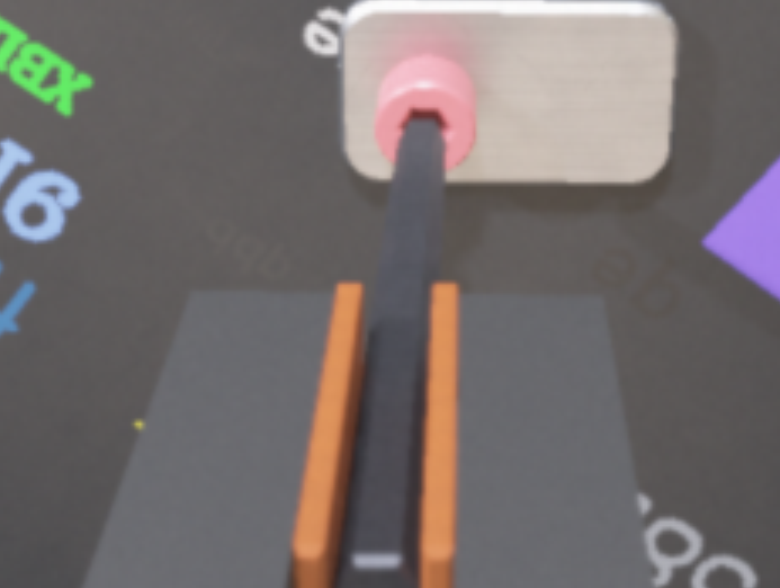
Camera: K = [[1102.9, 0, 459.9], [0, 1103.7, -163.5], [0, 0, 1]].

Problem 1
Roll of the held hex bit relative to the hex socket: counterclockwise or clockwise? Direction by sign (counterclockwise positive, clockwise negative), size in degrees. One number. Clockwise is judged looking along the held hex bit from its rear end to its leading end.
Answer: 0
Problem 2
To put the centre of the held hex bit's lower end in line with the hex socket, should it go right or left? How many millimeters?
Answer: right, 0.3 mm
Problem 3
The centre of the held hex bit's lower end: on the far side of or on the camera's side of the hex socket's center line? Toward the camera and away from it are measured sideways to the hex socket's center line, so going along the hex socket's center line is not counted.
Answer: camera's side
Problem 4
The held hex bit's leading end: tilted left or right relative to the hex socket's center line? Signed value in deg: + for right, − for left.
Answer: 1
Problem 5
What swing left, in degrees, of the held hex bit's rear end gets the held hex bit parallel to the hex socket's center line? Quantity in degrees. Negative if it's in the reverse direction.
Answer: -1
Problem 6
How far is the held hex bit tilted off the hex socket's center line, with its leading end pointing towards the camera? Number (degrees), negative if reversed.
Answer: -4
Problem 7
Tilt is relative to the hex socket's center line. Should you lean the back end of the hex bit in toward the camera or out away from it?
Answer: away
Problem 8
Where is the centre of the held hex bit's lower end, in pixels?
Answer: (422, 139)
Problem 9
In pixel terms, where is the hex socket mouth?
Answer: (425, 131)
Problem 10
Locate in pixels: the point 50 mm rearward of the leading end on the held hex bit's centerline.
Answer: (396, 401)
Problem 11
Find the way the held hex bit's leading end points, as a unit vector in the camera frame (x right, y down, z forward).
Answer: [0.01, -0.18, 0.98]
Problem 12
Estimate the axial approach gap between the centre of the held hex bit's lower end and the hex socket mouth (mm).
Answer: 6.9 mm
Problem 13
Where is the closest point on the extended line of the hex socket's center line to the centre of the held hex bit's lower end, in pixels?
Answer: (423, 157)
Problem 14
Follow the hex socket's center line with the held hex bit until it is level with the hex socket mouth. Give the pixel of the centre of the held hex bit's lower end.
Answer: (424, 113)
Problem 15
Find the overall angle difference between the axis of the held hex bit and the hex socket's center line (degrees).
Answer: 4°
